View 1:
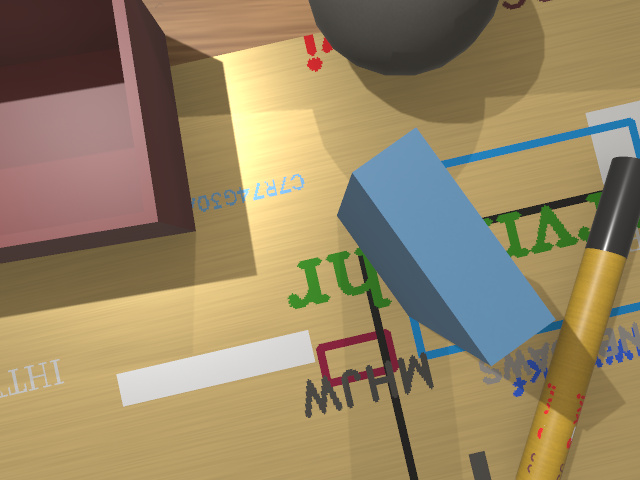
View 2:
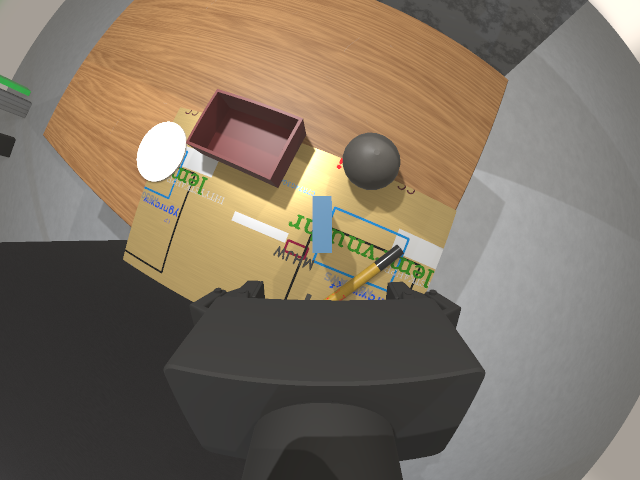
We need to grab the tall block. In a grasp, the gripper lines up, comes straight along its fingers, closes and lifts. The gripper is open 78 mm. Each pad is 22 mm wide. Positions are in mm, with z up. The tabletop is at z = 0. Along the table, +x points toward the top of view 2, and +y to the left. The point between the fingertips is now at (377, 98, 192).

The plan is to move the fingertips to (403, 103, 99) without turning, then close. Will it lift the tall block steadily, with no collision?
Yes

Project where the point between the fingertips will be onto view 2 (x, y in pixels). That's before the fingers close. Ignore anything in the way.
(321, 249)
